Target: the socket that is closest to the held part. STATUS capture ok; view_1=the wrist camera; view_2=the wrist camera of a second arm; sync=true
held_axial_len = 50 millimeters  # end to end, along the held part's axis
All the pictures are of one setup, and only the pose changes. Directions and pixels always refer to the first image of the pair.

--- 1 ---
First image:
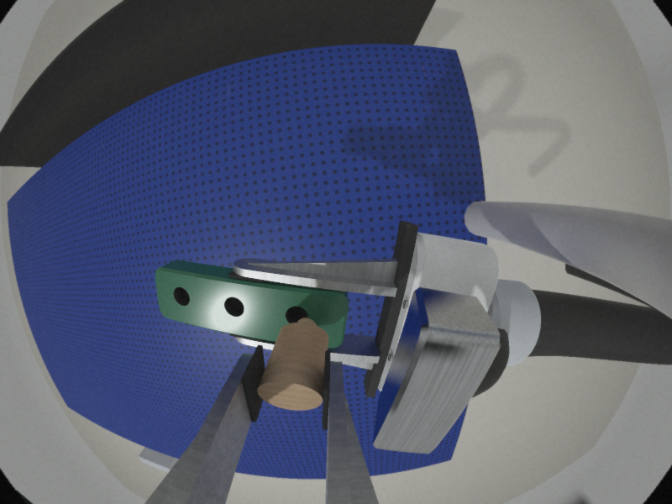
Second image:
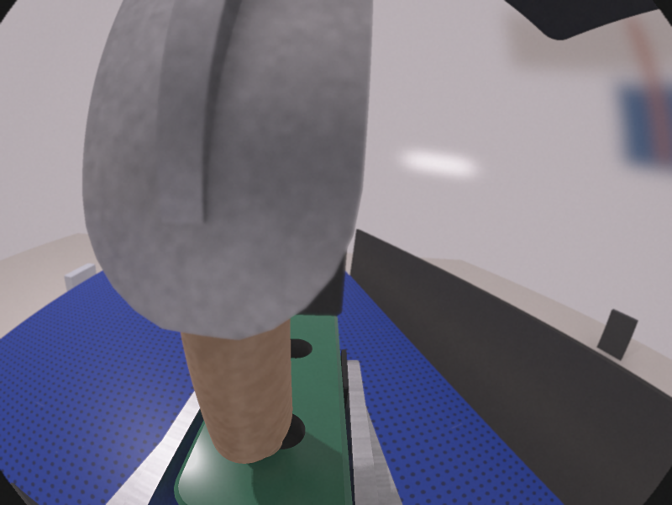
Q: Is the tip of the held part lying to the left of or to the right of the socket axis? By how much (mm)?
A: 6.1 mm right

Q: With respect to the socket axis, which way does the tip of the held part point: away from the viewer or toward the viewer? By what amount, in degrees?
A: 0°

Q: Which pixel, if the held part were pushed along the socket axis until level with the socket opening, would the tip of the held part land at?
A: x=306, y=323

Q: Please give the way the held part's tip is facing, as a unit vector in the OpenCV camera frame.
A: [0.02, -0.20, 0.98]

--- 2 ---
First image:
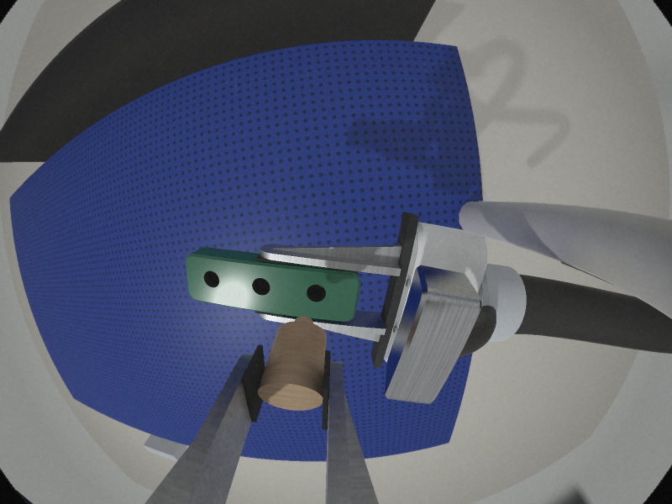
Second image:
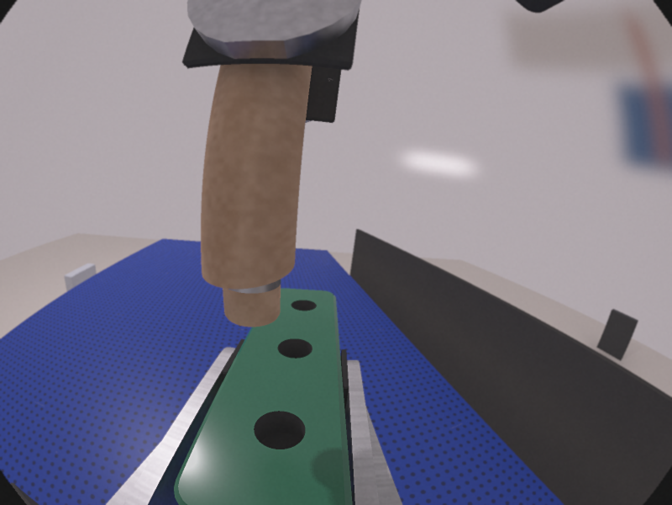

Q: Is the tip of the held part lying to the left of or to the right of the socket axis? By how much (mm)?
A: 3.6 mm left

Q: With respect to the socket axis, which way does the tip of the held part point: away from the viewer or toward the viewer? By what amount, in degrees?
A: 2° away

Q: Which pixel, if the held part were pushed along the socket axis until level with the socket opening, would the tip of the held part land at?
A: x=309, y=299

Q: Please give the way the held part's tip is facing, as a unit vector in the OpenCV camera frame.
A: [-0.01, -0.23, 0.97]

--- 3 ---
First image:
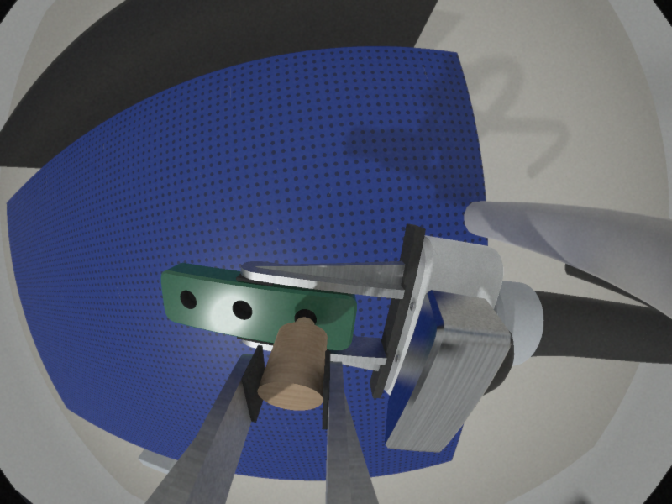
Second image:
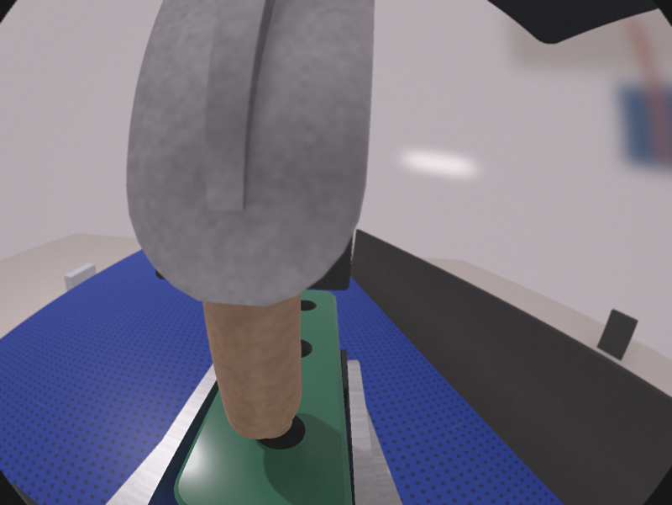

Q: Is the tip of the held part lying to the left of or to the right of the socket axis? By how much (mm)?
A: 0.4 mm right

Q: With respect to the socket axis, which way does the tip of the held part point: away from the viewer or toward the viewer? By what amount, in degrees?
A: 0°

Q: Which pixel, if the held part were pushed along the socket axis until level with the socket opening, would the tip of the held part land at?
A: x=305, y=322

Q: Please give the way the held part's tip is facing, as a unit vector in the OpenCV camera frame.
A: [0.00, -0.21, 0.98]
